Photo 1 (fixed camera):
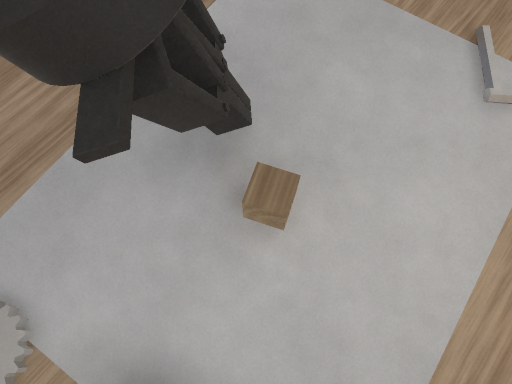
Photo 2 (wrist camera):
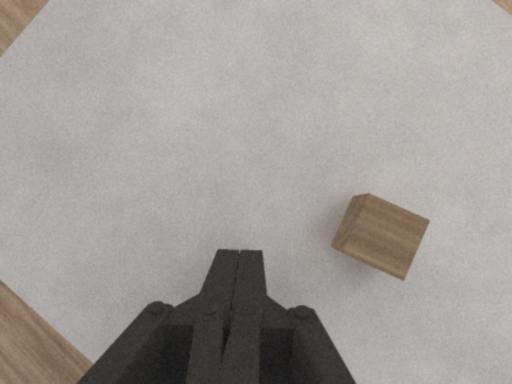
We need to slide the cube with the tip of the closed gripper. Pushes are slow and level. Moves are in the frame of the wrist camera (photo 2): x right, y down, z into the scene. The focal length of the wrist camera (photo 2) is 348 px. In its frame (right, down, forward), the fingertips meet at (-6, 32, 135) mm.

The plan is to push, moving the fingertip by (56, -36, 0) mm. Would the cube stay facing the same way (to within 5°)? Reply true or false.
false
